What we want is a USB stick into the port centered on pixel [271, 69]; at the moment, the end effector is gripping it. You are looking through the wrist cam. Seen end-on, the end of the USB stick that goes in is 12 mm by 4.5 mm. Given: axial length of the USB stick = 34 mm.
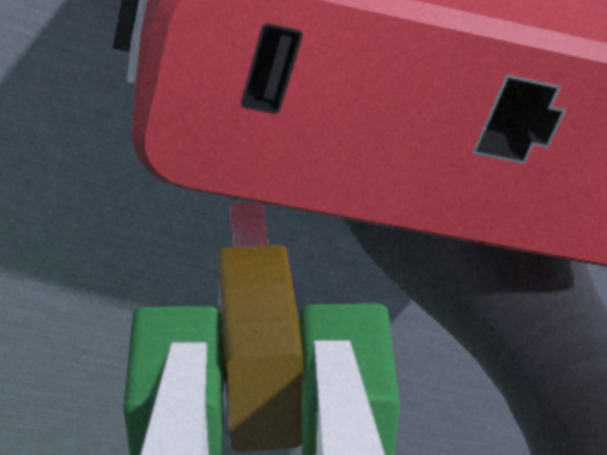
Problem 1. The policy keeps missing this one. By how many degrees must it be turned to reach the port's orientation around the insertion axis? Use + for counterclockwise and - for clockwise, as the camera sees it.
-14.8°

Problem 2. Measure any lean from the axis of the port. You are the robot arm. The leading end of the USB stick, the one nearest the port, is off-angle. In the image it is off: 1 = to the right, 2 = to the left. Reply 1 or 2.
2

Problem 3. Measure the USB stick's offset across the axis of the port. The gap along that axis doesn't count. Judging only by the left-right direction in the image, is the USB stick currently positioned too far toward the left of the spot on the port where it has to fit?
Yes

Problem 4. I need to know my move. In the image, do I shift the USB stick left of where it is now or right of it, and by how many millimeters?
Right of it, 5 mm

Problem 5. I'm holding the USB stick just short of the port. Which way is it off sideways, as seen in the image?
Left.

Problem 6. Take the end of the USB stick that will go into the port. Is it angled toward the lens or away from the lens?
Away from the lens

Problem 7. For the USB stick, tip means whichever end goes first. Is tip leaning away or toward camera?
away

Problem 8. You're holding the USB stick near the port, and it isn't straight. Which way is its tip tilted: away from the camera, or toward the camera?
away

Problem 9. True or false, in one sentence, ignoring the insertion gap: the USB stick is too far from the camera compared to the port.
True, it is too far from the camera.

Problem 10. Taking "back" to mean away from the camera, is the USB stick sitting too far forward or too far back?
too far back
